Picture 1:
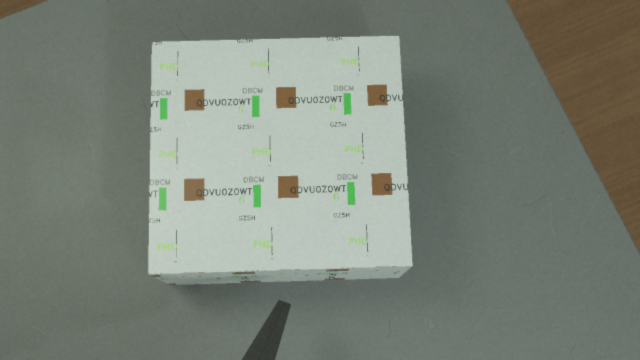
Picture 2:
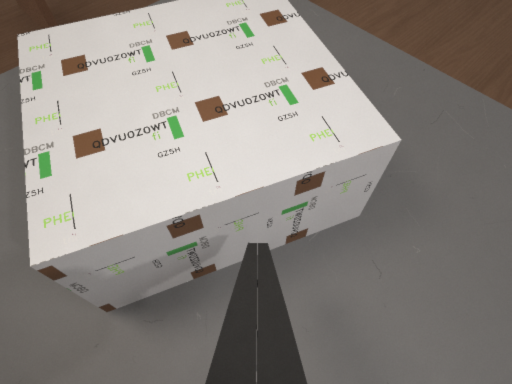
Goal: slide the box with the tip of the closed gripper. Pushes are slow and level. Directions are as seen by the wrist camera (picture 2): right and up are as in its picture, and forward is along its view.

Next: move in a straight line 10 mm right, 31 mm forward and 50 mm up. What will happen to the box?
It slides, and turns counterclockwise by about 10° (seen from above).
